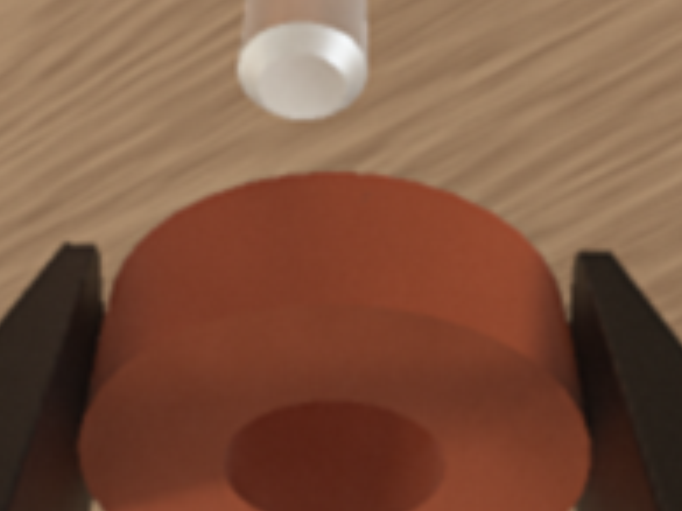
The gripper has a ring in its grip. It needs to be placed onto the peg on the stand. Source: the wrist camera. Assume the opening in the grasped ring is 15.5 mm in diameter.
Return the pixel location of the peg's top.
(301, 87)
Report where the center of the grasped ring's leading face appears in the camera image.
(335, 327)
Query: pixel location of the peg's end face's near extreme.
(302, 53)
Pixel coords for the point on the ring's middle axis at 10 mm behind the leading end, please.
(334, 460)
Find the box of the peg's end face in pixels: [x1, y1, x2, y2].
[257, 53, 346, 119]
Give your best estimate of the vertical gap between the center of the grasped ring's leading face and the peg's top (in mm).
24.5 mm
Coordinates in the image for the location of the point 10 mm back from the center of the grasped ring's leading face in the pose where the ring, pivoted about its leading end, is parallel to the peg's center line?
(334, 460)
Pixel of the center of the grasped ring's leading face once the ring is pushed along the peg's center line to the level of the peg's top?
(338, 92)
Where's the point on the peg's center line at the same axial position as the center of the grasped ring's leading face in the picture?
(289, 321)
